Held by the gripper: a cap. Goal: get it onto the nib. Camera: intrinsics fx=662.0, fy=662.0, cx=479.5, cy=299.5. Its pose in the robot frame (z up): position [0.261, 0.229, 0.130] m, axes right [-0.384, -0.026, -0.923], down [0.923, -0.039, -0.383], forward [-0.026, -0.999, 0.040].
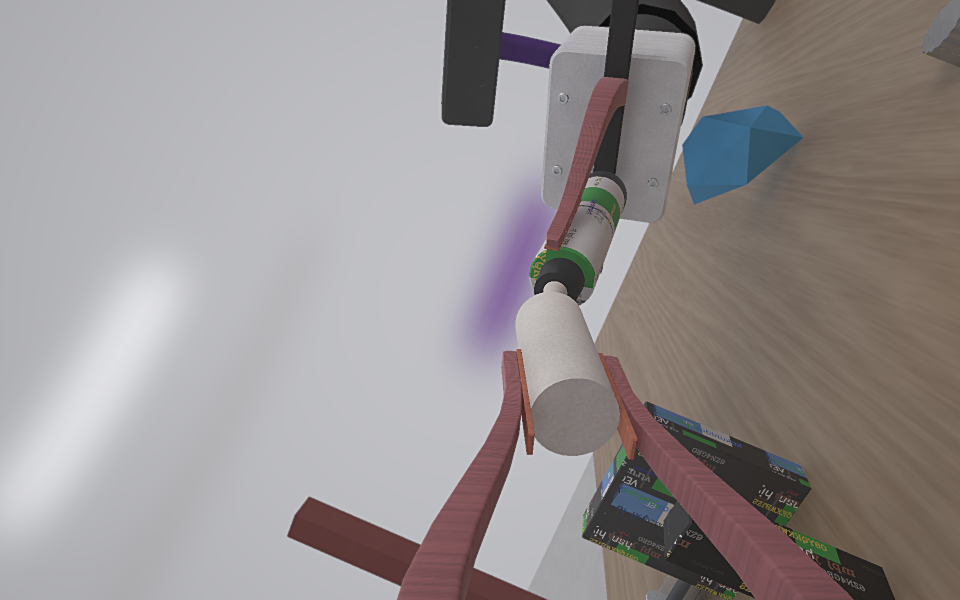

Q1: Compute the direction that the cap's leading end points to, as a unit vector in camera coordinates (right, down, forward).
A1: [-0.01, -0.37, 0.93]

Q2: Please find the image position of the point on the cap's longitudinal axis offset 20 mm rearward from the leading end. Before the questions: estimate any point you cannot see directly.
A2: (558, 357)

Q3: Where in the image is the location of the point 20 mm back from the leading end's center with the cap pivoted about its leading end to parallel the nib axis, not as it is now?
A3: (531, 361)

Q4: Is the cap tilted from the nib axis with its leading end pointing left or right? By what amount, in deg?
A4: 15.2° left

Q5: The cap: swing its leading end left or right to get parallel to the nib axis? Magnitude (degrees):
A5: 15.2° right

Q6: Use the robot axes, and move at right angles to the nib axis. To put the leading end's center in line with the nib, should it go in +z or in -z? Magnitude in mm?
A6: 2.0 mm +z

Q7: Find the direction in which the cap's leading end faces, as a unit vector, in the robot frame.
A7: [-0.37, -0.91, 0.19]

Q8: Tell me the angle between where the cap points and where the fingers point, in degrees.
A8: 0.2

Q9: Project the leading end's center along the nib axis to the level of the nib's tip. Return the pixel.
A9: (557, 305)

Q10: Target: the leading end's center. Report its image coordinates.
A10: (549, 323)

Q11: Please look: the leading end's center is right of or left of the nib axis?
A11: right

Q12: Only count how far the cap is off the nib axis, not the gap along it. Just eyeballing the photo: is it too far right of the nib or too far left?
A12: It's too far right.

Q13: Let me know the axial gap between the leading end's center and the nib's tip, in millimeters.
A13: 10.7

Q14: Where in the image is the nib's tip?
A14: (550, 301)

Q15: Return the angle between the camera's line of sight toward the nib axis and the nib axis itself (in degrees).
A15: 28.6

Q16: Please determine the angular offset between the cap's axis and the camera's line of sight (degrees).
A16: 24.8

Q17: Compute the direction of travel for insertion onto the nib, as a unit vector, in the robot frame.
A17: [-0.53, -0.84, -0.08]

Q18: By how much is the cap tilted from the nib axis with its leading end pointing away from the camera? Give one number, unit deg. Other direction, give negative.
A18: 10.7
